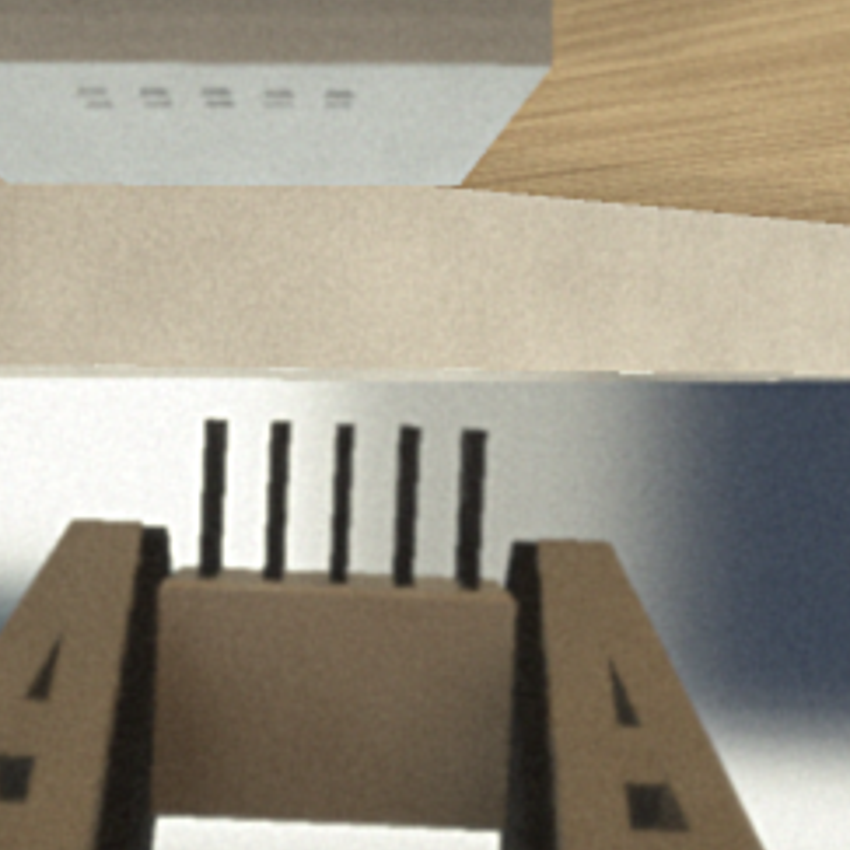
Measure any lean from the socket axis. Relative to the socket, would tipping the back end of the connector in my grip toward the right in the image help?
Yes

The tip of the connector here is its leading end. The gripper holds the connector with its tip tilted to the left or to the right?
The tip is tilted to the right.

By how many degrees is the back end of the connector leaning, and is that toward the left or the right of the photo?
3°, toward the left.

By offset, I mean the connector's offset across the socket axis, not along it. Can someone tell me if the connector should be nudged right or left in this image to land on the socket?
It should be nudged left.

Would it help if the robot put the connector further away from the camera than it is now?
Yes

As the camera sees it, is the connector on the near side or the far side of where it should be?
the near side

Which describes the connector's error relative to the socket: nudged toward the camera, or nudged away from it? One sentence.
It's nudged toward the camera.
